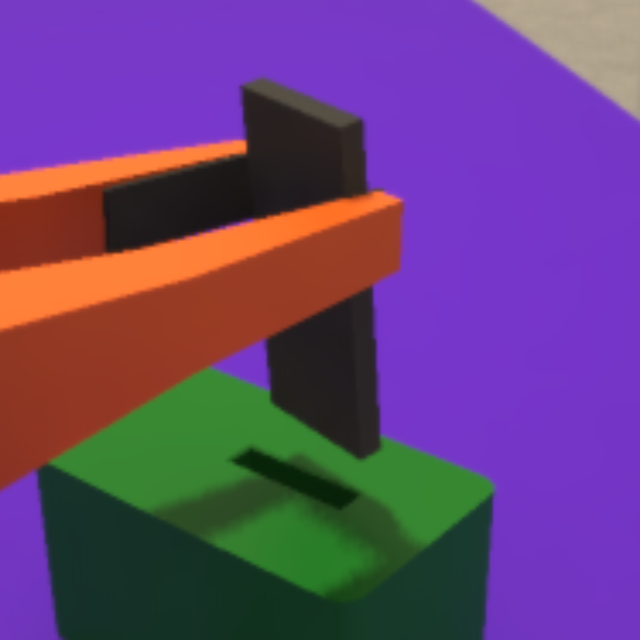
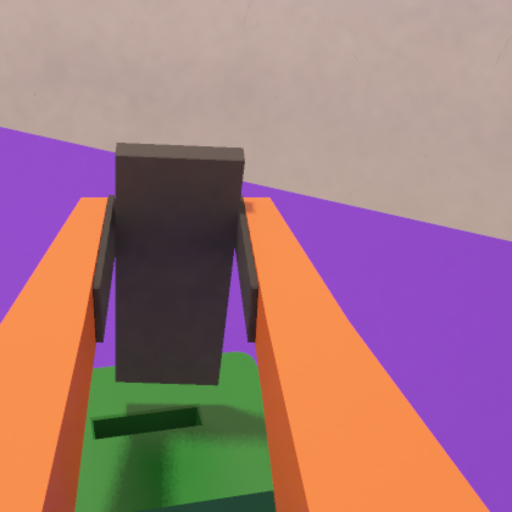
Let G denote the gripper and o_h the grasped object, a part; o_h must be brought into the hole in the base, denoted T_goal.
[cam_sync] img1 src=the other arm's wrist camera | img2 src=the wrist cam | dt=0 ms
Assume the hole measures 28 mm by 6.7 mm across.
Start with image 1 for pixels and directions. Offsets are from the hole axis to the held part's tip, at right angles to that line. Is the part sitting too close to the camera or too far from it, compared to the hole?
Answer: Too close
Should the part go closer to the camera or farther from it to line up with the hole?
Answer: Farther
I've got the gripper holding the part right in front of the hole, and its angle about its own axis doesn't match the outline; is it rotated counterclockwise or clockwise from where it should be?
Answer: It's rotated 11° clockwise from where it should be.
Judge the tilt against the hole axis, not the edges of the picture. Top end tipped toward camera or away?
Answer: toward
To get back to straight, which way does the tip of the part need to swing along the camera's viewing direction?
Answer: Toward the camera
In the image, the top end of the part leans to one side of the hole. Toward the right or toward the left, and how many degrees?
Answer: Toward the left, 3°
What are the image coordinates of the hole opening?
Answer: (294, 475)
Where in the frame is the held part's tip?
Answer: (325, 426)
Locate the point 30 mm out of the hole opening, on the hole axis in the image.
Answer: (291, 340)
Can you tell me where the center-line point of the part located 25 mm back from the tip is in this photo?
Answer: (316, 316)
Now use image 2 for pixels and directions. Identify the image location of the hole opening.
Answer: (147, 421)
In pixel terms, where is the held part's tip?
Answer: (166, 376)
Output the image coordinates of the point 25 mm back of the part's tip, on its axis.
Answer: (171, 305)
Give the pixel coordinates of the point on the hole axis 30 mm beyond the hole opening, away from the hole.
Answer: (147, 331)
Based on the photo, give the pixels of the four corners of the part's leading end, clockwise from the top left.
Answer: (116, 367), (217, 371), (218, 386), (114, 382)
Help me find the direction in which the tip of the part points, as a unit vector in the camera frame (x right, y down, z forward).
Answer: [-0.05, 0.80, 0.60]
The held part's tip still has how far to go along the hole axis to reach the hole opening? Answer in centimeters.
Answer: 1.20 cm
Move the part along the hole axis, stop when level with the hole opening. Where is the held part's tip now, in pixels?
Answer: (166, 410)
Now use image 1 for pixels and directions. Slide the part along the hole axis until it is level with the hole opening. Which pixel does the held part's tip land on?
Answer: (325, 479)
